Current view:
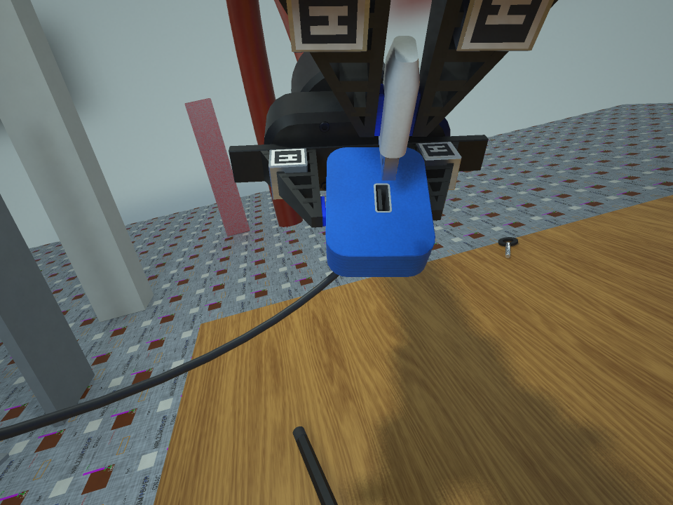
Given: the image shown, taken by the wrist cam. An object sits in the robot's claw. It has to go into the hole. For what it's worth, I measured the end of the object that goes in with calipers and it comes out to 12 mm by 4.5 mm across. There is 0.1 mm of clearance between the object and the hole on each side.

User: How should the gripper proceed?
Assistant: It's lined up and straight, so push it straight in.
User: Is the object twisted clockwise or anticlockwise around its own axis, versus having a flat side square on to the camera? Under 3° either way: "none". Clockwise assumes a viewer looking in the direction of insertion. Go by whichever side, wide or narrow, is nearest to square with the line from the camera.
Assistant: Anticlockwise
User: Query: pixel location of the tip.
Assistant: (387, 167)
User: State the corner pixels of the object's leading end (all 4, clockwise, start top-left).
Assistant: (379, 154), (392, 154), (395, 181), (381, 181)
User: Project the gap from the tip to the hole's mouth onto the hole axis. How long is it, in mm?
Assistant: 16.6 mm
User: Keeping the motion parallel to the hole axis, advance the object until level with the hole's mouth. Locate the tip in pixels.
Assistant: (382, 197)
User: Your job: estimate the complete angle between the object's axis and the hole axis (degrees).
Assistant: 0
